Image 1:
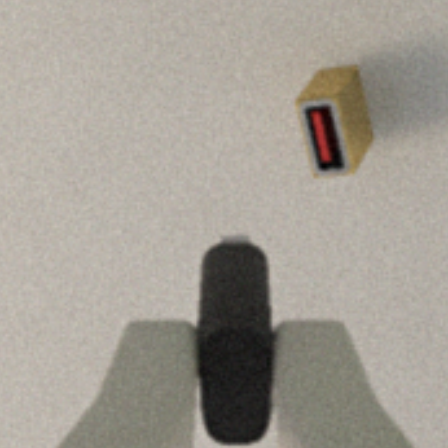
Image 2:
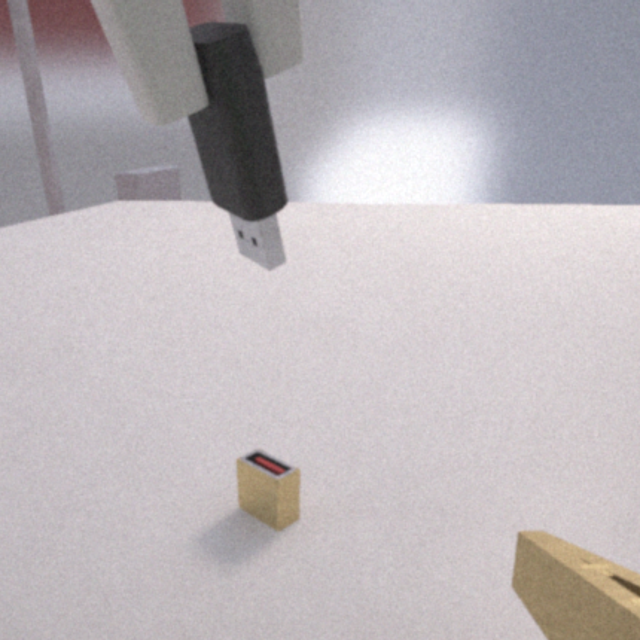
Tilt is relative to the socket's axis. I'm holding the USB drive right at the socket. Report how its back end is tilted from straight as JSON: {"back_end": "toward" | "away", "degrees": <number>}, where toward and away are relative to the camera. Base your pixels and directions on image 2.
{"back_end": "toward", "degrees": 17}
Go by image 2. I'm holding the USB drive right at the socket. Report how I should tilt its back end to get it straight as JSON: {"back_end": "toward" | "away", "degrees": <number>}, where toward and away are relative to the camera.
{"back_end": "away", "degrees": 17}
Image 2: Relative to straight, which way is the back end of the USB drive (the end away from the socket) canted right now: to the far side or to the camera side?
Camera side
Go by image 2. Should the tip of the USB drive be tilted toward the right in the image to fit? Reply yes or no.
no
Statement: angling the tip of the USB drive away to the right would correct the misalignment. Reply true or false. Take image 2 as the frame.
false
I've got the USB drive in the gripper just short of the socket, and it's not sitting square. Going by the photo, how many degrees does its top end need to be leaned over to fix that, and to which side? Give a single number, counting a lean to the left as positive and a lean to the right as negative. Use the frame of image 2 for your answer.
-11°
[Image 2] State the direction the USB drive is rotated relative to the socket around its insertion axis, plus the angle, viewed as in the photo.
clockwise, 12°
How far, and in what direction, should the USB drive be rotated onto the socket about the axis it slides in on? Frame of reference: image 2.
12 degrees counterclockwise
